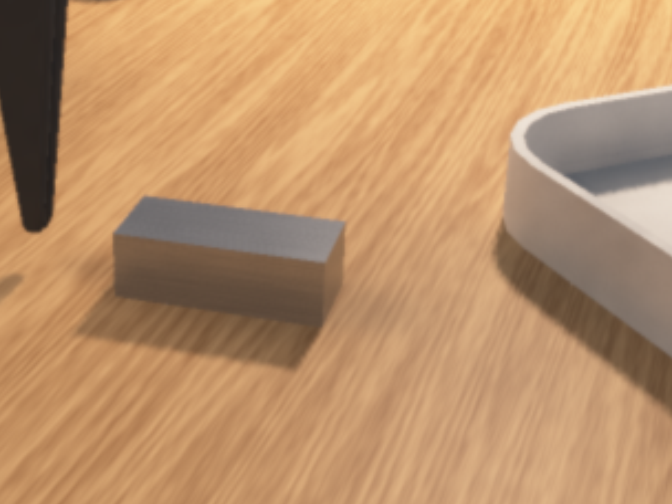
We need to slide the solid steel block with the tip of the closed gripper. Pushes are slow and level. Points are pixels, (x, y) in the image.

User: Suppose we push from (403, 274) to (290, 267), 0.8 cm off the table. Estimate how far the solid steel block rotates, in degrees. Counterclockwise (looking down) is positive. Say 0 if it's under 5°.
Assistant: 0
